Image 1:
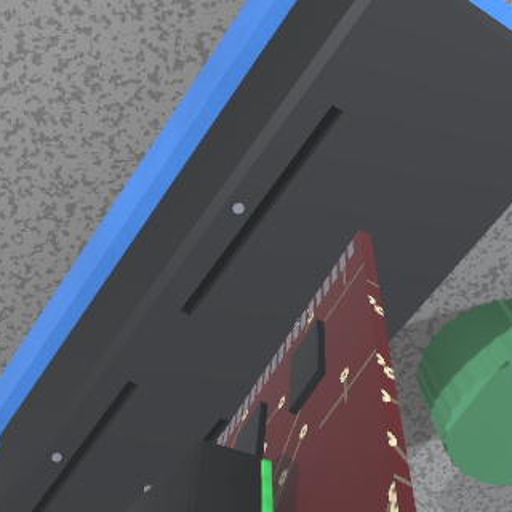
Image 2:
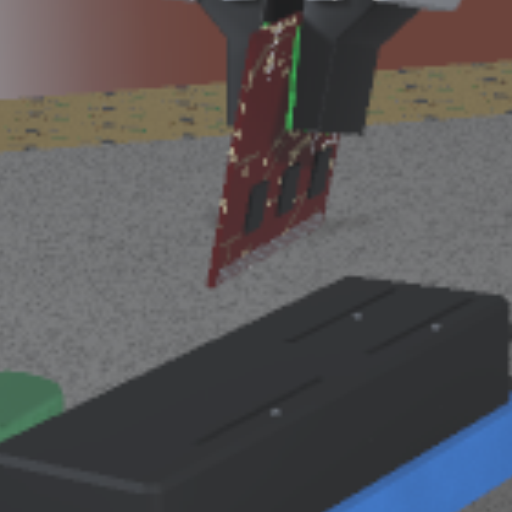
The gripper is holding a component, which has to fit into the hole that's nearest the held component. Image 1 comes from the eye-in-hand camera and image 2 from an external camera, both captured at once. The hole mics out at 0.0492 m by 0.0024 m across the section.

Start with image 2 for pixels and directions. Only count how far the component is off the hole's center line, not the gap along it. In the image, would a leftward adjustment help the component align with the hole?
Yes
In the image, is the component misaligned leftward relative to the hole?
No
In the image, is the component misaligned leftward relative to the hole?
No
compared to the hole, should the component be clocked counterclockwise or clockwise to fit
clockwise
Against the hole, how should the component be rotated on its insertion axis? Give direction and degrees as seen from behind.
Clockwise 5°
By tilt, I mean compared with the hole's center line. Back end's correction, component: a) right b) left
b
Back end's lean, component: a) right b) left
a
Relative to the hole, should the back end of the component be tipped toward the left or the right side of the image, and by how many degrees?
Toward the left side, 12 degrees
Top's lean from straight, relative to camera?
9° toward the camera.
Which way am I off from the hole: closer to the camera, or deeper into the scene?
Deeper into the scene.
